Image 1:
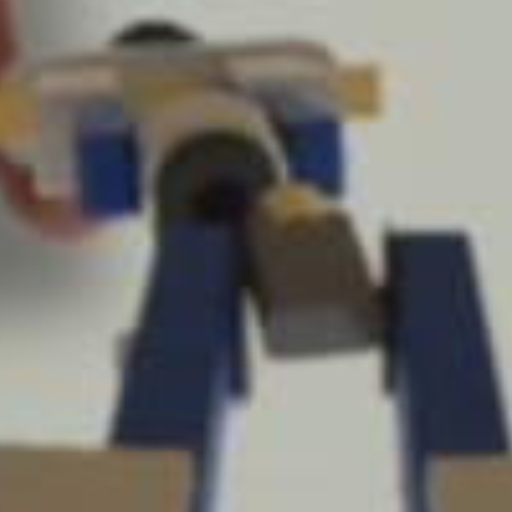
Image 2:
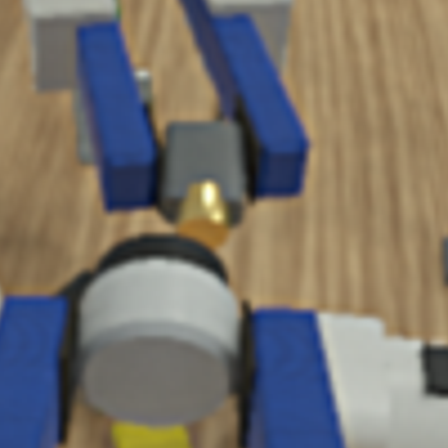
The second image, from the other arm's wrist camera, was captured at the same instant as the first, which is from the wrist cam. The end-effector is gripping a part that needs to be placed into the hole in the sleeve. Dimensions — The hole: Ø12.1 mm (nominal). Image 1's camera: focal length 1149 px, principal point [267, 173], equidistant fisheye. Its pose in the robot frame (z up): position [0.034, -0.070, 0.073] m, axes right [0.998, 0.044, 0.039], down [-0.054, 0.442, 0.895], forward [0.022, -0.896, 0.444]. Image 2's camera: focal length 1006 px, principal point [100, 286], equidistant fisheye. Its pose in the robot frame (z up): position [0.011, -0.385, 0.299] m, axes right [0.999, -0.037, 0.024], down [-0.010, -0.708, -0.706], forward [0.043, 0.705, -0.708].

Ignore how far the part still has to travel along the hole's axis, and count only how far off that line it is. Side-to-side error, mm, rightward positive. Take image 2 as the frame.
7.8 mm
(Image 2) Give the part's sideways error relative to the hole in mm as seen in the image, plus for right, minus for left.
+7.8 mm
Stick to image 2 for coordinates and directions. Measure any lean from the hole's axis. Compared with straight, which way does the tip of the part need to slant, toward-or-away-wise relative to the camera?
Toward the camera
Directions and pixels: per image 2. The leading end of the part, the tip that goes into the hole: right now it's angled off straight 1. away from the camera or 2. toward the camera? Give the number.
1
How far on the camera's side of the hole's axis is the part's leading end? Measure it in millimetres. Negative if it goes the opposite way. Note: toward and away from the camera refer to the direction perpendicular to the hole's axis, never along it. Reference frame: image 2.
-12.0
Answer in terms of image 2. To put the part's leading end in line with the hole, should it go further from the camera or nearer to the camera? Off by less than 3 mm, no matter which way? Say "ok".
Nearer
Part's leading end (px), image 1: [289, 212]
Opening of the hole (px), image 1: [220, 206]
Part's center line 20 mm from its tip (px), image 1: [312, 289]
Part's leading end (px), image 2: [202, 234]
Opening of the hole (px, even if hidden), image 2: [161, 280]
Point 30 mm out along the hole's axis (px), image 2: [165, 175]
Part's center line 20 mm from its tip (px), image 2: [203, 167]
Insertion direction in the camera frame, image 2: [-0.08, 0.71, -0.70]
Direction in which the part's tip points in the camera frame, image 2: [-0.07, 0.78, -0.62]
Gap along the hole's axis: 25.6 mm
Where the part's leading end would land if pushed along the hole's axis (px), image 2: [202, 326]
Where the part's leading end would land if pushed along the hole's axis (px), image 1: [264, 145]
